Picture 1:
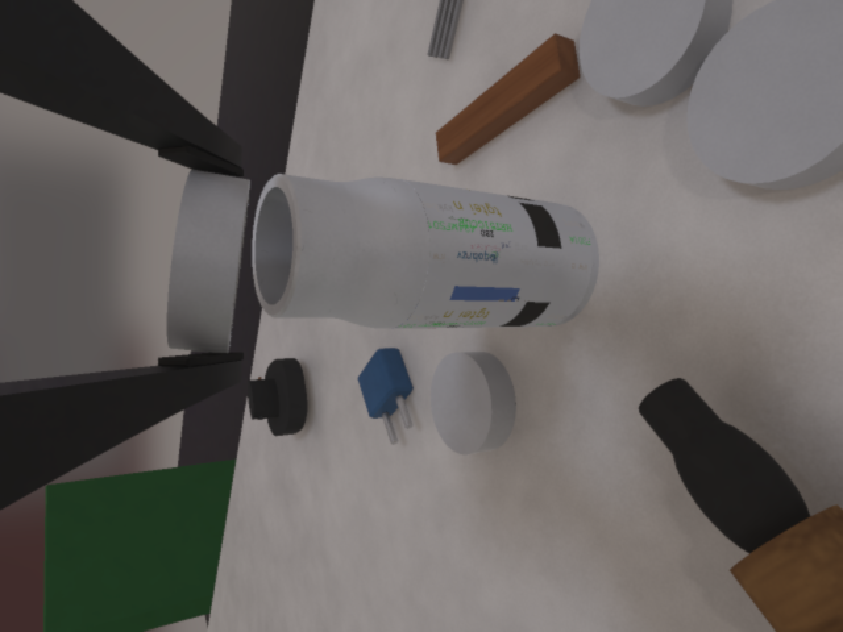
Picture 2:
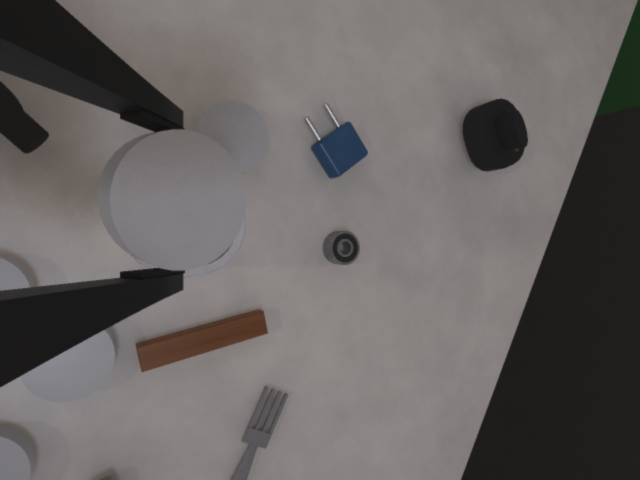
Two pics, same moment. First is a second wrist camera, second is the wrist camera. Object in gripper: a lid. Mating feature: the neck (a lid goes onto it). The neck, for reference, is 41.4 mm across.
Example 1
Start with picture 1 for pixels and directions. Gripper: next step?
Tilt the lid's back end 5.4° down in the image and 15.7° toward the camera, pivoting on its leading end. Move the lid 6 mm up in the image and 11 mm away from the camera. Then push it straight on.
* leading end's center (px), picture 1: [239, 267]
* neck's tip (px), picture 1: [272, 246]
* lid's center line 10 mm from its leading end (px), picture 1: [198, 261]
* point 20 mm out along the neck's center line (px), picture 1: [199, 241]
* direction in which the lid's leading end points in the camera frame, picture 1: [0.94, 0.12, 0.31]
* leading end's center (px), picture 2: [168, 199]
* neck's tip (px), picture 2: [194, 222]
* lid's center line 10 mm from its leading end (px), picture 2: [180, 200]
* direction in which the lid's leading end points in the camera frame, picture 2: [-0.65, -0.12, 0.75]
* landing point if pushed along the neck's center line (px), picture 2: [164, 202]
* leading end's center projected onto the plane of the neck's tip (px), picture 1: [284, 269]
